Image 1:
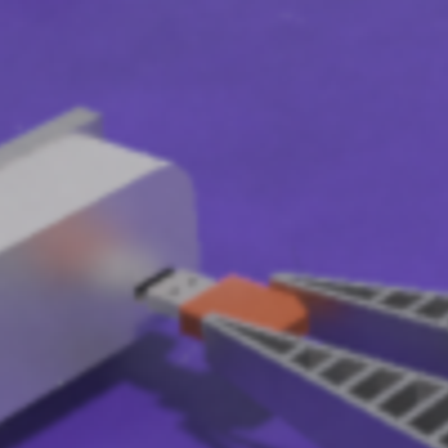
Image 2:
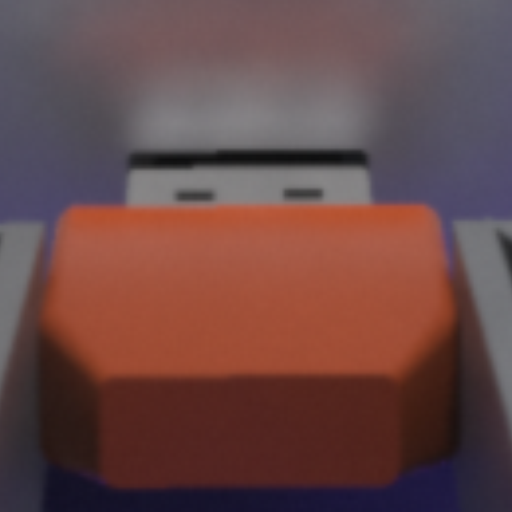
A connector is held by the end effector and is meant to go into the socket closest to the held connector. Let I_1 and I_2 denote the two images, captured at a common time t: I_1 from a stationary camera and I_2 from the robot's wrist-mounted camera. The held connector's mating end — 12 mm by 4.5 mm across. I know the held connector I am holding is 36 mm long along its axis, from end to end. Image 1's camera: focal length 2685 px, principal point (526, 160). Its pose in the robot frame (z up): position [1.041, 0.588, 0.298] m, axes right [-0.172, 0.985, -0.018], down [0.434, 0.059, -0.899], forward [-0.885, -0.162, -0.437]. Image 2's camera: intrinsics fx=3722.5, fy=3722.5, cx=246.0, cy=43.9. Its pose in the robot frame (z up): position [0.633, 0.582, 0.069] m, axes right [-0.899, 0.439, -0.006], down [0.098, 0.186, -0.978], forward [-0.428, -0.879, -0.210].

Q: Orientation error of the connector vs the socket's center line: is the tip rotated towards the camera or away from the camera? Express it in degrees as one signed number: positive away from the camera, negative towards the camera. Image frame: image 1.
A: 0.0
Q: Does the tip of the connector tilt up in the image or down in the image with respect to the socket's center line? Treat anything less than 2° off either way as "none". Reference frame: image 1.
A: none
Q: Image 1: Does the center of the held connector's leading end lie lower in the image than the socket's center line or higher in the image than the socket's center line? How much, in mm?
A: 0 mm
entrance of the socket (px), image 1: (154, 285)
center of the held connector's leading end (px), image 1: (164, 288)
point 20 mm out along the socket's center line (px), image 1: (224, 310)
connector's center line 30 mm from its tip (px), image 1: (269, 327)
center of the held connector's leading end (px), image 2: (248, 210)
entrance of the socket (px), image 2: (248, 195)
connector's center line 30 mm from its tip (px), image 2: (249, 389)
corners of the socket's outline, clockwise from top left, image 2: (128, 151), (368, 149), (368, 239), (129, 240)
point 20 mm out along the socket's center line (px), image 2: (249, 304)
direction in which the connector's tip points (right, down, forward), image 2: [0.00, -0.21, 0.98]
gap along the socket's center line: 3 mm
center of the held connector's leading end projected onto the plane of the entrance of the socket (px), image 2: (248, 196)
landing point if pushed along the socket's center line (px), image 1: (154, 285)
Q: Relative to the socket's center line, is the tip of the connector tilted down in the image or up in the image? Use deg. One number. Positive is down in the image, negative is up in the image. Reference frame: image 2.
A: 0.0
